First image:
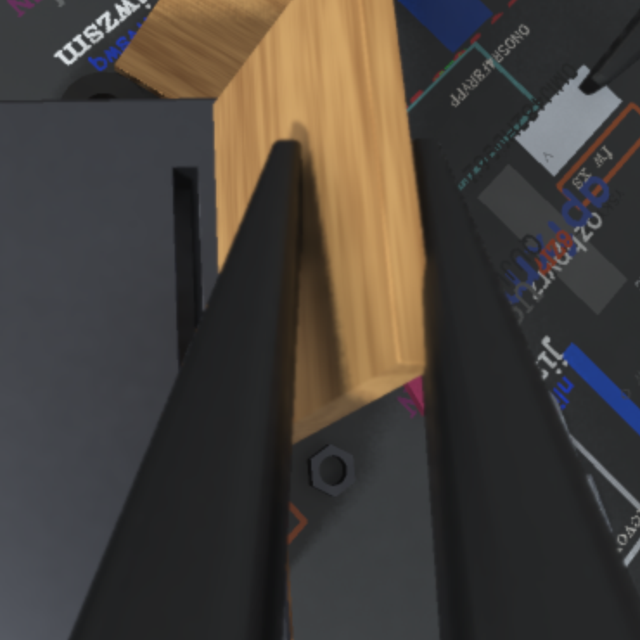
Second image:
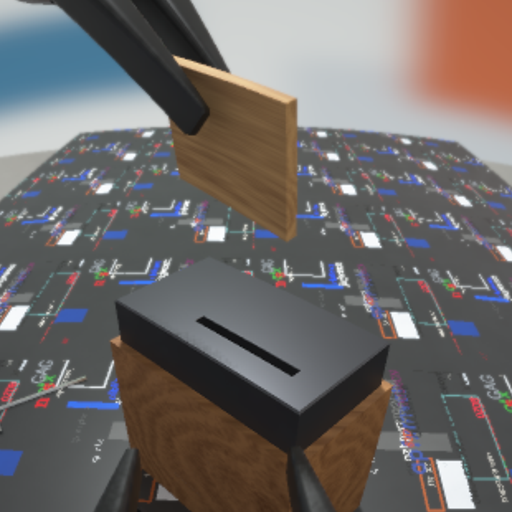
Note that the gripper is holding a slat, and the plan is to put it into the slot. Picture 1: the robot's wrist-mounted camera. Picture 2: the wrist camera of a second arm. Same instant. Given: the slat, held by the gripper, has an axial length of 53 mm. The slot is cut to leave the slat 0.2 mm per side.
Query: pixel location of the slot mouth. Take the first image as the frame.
[189, 302]

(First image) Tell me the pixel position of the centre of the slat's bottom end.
[233, 271]

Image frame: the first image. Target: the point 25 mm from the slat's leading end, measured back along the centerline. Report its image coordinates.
[297, 209]

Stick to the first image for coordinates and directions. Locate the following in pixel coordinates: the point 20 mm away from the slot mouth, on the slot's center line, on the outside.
[197, 287]

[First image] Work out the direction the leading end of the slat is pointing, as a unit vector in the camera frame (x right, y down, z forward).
[-0.40, 0.47, 0.78]

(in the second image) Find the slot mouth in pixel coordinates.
[244, 343]

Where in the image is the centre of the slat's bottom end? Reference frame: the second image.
[233, 203]

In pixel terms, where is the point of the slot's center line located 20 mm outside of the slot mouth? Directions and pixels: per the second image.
[244, 303]

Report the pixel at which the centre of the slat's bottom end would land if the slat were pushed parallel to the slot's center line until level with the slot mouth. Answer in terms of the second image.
[235, 341]

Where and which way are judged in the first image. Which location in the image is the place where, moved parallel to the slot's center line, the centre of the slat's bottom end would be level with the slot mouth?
[199, 320]

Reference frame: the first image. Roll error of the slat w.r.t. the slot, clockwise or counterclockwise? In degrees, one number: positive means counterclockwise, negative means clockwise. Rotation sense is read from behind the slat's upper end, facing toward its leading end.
-3.1

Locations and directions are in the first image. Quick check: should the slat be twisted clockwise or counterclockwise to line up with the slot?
counterclockwise

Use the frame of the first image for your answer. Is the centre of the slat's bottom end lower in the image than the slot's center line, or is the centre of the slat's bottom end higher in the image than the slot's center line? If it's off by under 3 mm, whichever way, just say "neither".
Lower

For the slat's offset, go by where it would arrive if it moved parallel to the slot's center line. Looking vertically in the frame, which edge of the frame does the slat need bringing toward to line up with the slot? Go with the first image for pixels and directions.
The top edge

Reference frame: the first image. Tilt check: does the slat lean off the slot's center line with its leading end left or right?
Left

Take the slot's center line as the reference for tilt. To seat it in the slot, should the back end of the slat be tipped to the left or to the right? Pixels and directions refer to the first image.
left

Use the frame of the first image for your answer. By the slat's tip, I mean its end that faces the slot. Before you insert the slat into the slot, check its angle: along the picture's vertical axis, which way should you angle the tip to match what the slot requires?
Up

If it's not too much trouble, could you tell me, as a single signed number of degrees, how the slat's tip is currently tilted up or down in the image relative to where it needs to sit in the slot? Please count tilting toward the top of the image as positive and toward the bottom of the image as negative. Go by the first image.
-10.7°

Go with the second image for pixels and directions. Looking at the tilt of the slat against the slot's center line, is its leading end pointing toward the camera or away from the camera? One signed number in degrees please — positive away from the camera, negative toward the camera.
17.5

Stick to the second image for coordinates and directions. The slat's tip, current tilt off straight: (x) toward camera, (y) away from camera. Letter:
y
